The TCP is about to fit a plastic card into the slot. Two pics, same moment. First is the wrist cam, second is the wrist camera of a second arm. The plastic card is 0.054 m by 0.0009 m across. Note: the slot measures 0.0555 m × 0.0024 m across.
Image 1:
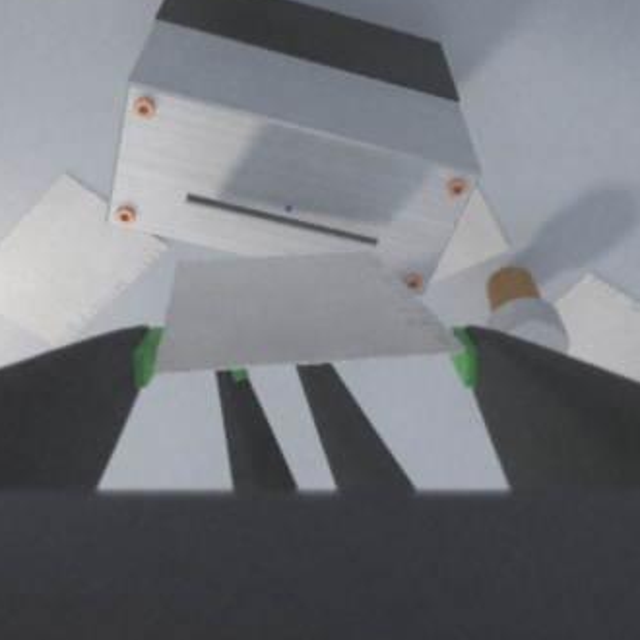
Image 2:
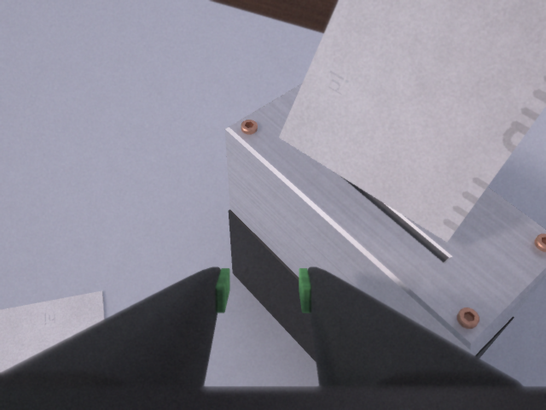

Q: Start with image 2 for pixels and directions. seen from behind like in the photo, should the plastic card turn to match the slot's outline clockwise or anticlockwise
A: clockwise
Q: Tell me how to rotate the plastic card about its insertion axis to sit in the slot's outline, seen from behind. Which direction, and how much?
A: Clockwise, 16 degrees
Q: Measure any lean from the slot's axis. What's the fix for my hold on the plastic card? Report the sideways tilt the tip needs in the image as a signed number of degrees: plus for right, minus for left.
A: 14°
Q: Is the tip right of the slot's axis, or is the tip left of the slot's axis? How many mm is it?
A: Left, 3.7 mm
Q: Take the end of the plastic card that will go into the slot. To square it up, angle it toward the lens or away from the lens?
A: Away from the lens
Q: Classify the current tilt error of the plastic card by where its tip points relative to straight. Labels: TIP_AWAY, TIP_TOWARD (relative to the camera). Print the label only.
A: TIP_TOWARD
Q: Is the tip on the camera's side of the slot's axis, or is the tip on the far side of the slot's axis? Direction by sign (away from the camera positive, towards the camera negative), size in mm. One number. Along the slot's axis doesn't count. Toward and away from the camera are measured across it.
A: -5.2
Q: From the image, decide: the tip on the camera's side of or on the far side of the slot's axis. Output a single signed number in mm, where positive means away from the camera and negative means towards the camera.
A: -5.2
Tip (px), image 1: [276, 257]
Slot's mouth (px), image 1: [284, 221]
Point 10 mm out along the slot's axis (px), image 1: [283, 242]
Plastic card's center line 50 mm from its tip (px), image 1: [293, 305]
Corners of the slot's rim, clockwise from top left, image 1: [188, 195], [378, 240], [376, 246], [187, 201]
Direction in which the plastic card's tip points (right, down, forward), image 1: [-0.13, -0.19, 0.97]
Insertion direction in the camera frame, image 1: [0.00, -0.58, 0.81]
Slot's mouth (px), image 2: [371, 196]
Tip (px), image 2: [360, 187]
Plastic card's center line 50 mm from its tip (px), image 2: [457, 16]
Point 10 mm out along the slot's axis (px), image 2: [377, 174]
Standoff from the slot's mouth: 8.9 mm
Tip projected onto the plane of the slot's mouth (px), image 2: [355, 206]
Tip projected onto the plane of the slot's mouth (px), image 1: [277, 238]
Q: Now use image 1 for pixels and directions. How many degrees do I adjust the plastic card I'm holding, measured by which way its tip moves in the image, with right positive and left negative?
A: 5°
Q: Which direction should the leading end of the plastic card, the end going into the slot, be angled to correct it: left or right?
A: right
